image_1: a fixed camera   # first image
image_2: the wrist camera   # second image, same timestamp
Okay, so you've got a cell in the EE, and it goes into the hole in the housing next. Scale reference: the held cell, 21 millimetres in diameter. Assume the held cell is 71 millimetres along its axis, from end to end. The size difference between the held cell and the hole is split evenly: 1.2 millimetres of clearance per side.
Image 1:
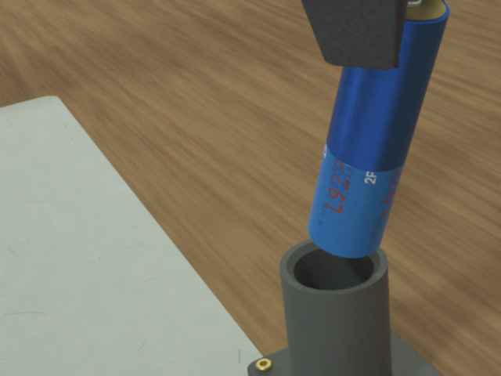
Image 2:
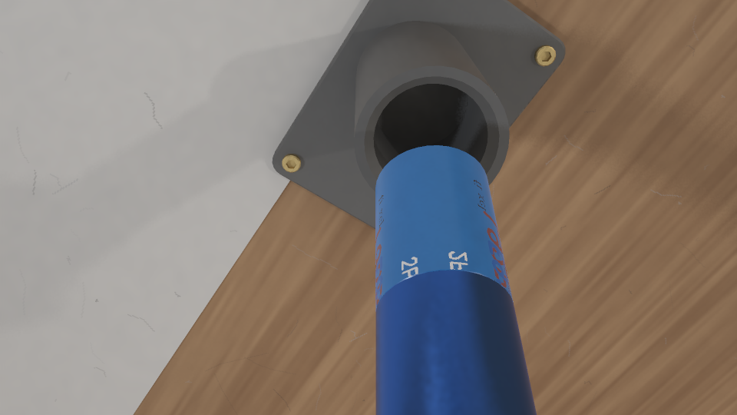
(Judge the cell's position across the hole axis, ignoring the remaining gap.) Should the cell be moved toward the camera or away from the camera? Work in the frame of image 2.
toward the camera
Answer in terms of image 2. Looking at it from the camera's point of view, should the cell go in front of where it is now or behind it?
front
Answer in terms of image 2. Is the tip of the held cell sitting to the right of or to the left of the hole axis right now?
left
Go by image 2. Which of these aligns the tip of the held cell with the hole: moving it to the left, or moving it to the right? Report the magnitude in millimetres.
2.3 mm right
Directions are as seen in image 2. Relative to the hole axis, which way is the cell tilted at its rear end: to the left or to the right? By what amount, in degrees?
6° left
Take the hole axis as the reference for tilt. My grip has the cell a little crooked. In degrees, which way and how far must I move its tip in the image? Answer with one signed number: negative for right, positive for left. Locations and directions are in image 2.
6°
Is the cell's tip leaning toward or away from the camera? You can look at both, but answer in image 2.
It's leaning toward the camera.
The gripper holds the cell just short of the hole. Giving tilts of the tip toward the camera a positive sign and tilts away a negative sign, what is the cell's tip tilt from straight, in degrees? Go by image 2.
+16°
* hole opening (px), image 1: (333, 262)
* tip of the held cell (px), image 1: (344, 233)
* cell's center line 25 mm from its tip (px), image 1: (363, 160)
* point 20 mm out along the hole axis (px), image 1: (328, 202)
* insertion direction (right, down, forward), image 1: [0.11, 0.88, 0.47]
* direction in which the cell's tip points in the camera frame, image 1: [-0.13, 0.79, 0.60]
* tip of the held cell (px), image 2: (431, 188)
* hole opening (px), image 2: (431, 143)
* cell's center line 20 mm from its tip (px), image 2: (439, 269)
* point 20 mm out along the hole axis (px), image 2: (443, 184)
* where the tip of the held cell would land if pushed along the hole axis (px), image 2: (425, 164)
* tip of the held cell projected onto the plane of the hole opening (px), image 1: (346, 268)
